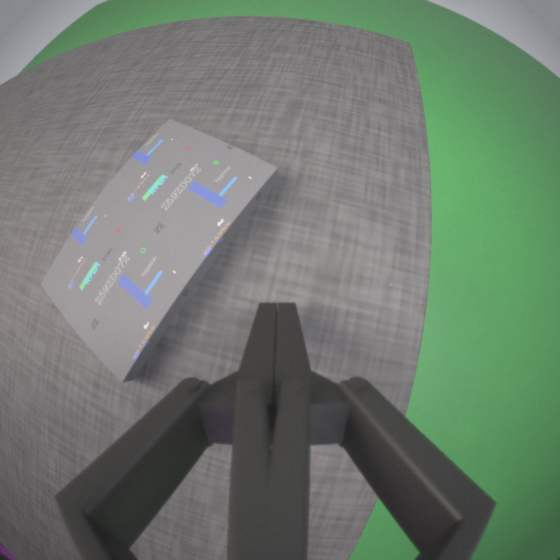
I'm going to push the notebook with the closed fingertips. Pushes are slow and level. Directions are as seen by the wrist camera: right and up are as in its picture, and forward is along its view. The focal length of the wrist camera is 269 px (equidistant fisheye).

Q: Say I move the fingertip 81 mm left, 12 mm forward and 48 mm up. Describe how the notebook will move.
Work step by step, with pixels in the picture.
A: The push goes from [277, 319] to [133, 225].
In the picture, it goes mostly left.
The center of mass is at [143, 230].
The push's line passes through the center of mass.
Pushing left, through the center of mass, slides it with almost no turn.
Answer: It slides along with almost no turn.

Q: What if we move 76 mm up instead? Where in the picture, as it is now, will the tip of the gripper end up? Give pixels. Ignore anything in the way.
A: [277, 160]

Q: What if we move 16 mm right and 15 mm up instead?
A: [312, 285]

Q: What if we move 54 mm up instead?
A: [277, 202]
